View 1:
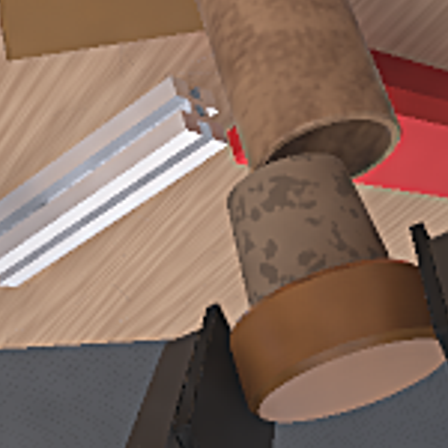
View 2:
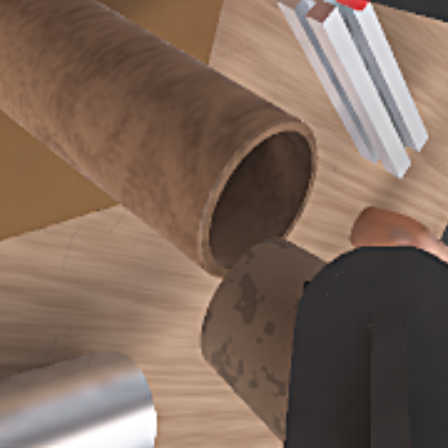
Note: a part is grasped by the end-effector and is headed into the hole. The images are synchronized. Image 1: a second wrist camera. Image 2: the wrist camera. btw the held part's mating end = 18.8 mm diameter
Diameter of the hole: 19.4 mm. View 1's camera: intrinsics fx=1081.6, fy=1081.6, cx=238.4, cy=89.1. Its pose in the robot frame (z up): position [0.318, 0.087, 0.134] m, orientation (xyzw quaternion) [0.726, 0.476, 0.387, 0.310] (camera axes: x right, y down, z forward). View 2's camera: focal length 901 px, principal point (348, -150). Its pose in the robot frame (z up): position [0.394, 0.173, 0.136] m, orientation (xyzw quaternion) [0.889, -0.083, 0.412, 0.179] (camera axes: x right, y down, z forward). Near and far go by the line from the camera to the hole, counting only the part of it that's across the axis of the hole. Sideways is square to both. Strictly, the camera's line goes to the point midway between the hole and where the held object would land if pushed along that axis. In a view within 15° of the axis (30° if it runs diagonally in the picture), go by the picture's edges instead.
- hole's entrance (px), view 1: (327, 156)
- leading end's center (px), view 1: (286, 186)
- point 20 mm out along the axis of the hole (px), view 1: (373, 284)
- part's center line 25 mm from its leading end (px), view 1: (348, 363)
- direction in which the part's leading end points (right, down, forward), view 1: [-0.28, -0.81, 0.51]
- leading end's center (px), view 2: (251, 301)
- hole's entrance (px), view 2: (263, 199)
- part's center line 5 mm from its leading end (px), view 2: (279, 323)
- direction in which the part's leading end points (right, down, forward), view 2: [-0.76, -0.24, 0.60]
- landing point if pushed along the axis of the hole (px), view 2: (217, 274)
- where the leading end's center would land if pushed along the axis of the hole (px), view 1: (273, 147)
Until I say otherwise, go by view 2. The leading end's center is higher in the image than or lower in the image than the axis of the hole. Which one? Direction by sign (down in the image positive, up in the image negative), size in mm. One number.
10.7
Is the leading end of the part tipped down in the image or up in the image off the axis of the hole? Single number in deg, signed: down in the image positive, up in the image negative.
0
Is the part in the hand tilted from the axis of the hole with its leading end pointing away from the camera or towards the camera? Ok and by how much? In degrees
away, 1°
